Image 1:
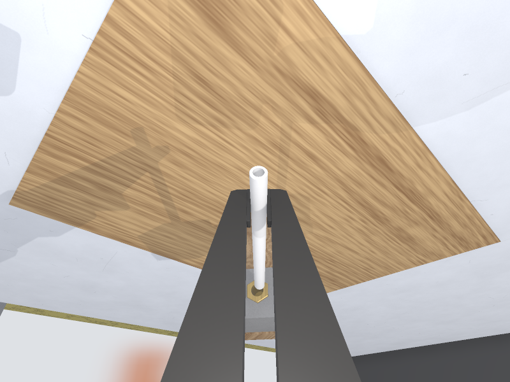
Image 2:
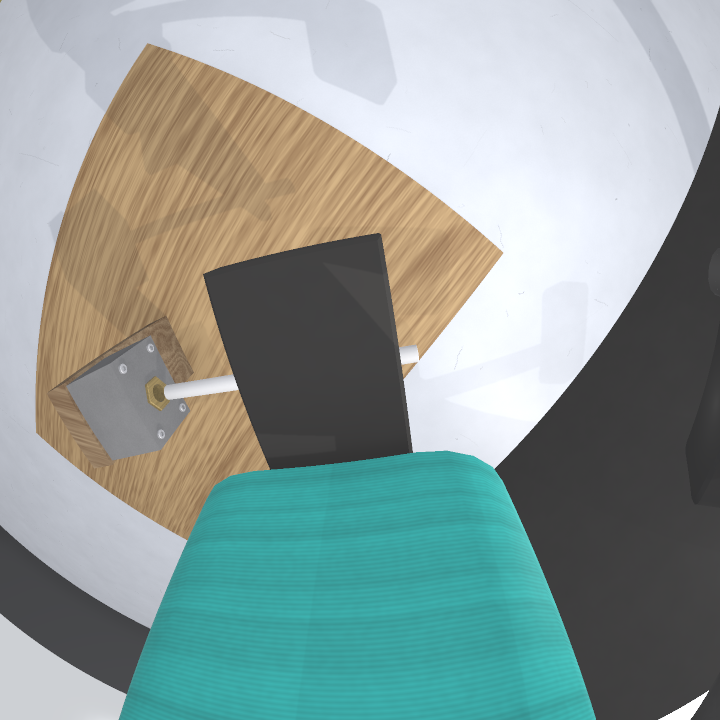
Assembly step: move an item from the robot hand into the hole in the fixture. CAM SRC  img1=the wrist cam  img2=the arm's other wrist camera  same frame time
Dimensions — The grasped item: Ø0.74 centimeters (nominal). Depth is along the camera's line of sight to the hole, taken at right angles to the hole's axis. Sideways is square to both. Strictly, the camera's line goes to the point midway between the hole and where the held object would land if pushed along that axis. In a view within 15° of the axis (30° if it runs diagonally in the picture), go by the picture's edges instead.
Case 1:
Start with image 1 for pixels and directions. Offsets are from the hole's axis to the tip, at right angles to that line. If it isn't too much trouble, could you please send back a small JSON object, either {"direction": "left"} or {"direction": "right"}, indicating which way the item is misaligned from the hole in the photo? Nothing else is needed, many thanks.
{"direction": "right"}
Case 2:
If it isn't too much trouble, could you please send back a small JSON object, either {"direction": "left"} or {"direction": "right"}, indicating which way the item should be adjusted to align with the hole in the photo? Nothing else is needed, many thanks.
{"direction": "left"}
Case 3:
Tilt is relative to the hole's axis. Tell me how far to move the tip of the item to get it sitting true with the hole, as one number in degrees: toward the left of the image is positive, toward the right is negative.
-8°
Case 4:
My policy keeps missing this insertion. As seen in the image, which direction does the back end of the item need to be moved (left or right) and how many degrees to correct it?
Left, 8 degrees
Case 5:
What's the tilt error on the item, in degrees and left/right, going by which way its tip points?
8° left
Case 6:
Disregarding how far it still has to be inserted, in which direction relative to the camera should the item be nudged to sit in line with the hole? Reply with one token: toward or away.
toward
